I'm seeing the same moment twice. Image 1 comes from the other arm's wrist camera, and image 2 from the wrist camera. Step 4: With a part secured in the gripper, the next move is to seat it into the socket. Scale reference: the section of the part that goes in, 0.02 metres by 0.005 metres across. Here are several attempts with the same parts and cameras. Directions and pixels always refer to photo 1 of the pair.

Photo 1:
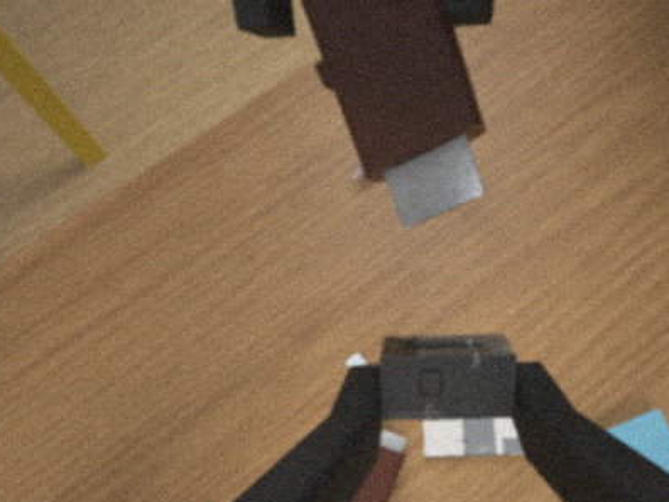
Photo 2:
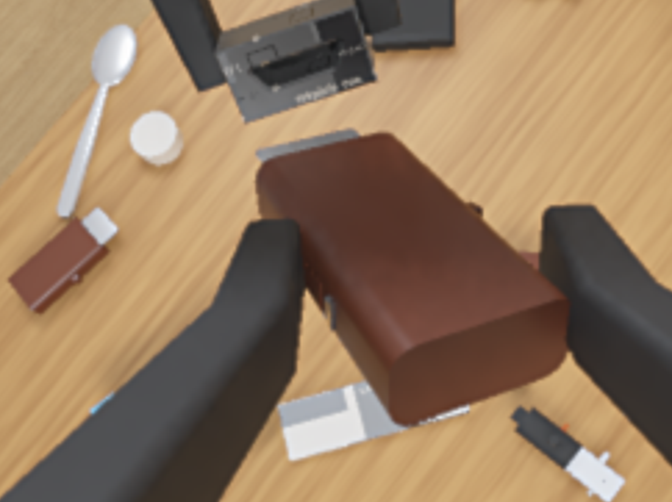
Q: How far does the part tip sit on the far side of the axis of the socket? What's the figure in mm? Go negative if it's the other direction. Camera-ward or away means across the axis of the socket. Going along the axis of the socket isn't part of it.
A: 6.2

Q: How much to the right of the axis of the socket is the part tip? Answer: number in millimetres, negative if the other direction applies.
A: -0.1

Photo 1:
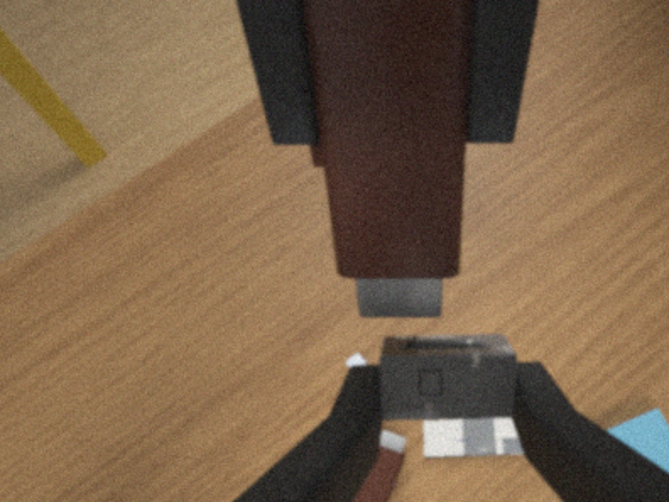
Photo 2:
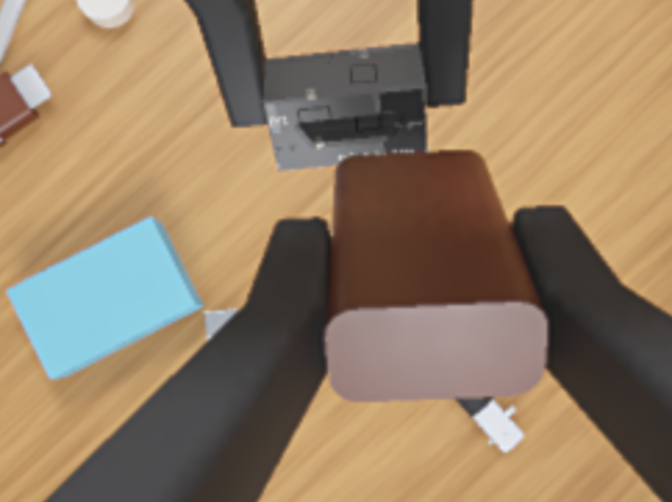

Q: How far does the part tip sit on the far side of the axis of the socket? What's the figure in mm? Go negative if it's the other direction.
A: 4.0

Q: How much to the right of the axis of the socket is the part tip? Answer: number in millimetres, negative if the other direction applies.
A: -10.5

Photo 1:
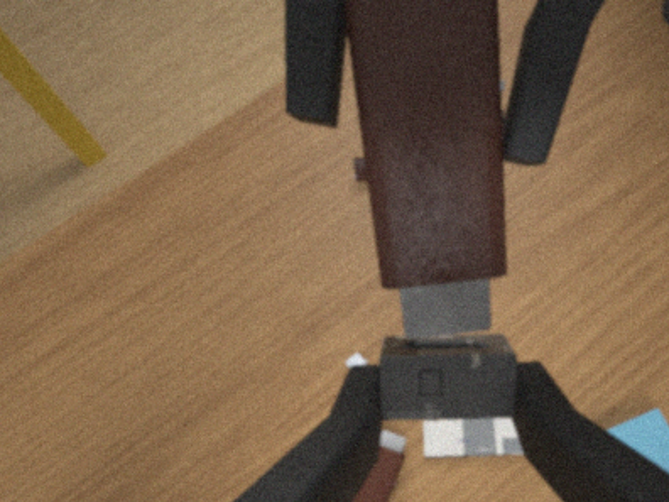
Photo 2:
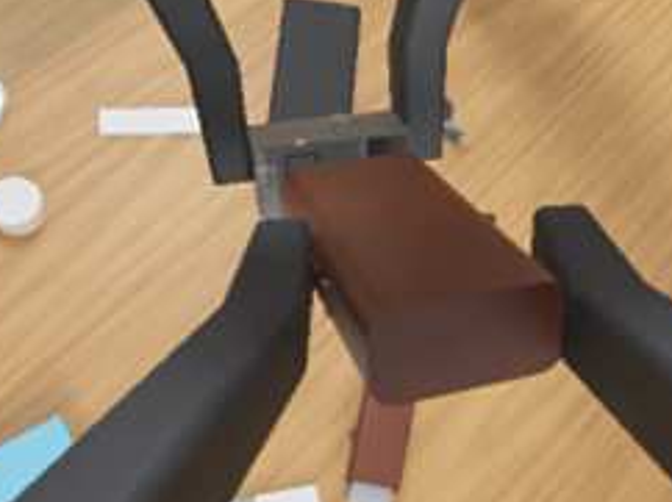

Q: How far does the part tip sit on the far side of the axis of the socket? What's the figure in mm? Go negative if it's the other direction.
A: -2.7

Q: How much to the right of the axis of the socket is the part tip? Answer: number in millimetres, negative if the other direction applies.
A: 0.7

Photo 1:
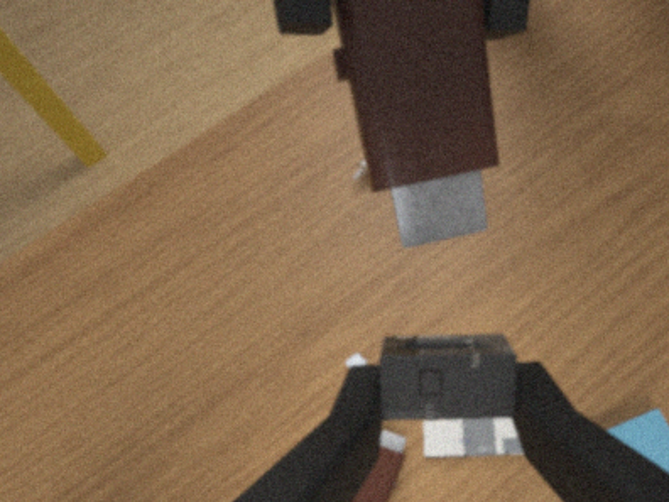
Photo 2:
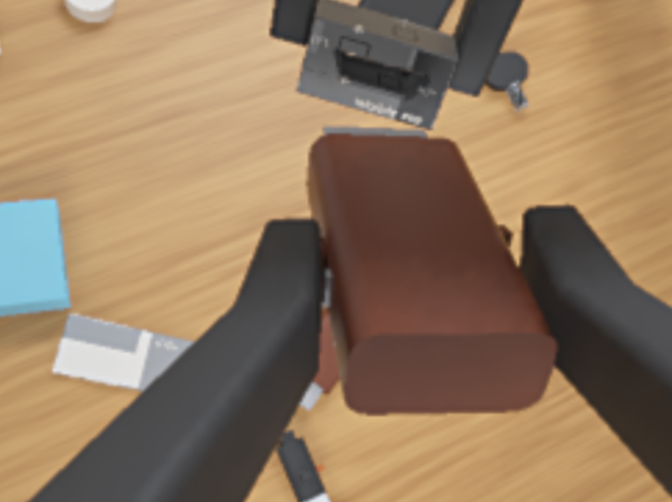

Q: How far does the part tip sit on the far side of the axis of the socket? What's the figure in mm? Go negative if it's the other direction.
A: 3.4

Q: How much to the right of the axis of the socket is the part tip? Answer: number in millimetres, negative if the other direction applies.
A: -0.4
